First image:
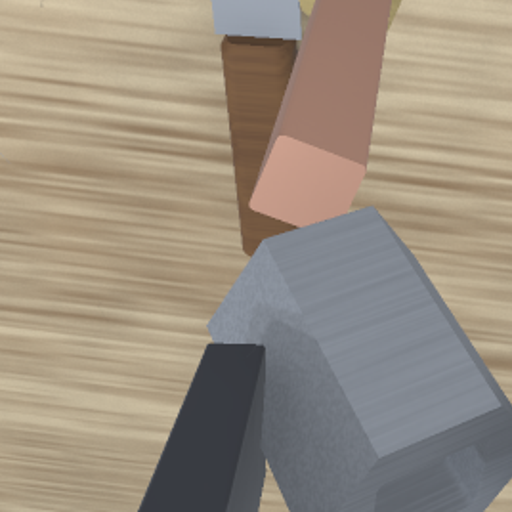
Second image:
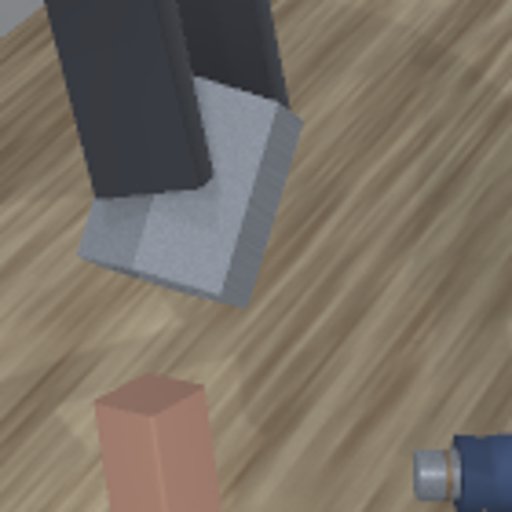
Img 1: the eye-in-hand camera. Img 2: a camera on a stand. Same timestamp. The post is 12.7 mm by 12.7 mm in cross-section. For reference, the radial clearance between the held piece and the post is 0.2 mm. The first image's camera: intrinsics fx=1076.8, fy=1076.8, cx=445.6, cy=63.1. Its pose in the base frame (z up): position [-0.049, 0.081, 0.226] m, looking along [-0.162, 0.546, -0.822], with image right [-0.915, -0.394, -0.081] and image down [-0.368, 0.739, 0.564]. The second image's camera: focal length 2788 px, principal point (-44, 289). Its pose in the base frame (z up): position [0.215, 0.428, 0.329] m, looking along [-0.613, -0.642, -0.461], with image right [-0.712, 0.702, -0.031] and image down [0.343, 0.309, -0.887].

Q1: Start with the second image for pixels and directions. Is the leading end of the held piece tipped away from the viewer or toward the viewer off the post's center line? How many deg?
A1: 23° toward

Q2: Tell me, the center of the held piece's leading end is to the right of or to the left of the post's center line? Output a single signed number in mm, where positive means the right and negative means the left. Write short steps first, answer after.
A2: Leading end at (162, 282), post at (149, 394)
Gap along the axis ≈ 17.2 mm
Pushed straight on, it lands at (176, 387)
Its miss has a component of 28.4 px to the right
Scale that way ≈ 6.55 px/mm
Offset = 28.4 / 6.55 = 4.3 mm
So: +4.3

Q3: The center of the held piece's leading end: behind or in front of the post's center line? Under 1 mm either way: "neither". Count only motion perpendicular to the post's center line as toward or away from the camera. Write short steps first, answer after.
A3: The second image: leading end at (162, 282), post at (149, 394)
The first image: leading end at (314, 287), post at (307, 187)
Let g be the gap along the axis, d the offset away from the second image's camera, and s the offset to the right in the second image
s ≈ 4.3 mm
In the second image it looks 16.4 mm out along the axis: 0.92 g + 0.38 d = 16.4
In the first image it looks 3.6 mm across the axis (right is positive): 0.81 d + 0.59 s = 3.6
Solving: g = 17.3 mm, d = 1.3 mm
So: Behind

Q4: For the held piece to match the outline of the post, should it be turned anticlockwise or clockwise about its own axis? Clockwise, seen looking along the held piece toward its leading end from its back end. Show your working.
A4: Across its leading end, its midline runs from (92, 263) to (233, 302)
Matched to the post, that would run from (105, 268) to (220, 297)
So it's rolled about 20° anticlockwise
So: Clockwise

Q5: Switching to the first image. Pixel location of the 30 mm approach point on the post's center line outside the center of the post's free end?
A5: (272, 331)

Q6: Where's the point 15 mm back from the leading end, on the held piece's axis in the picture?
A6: (367, 383)

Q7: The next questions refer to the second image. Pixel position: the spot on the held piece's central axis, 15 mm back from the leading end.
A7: (190, 188)

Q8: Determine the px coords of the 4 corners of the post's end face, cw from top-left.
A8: (90, 402), (146, 372), (207, 386), (151, 416)

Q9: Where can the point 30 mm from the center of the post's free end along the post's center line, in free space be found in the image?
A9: (122, 210)

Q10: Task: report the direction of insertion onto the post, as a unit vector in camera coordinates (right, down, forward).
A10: [0.16, 0.93, 0.34]

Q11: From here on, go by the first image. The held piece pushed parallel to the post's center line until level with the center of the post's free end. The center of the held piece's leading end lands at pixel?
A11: (329, 210)

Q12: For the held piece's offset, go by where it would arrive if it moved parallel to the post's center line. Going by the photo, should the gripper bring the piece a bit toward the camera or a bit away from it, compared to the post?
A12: A bit toward the camera, 2.8 mm.
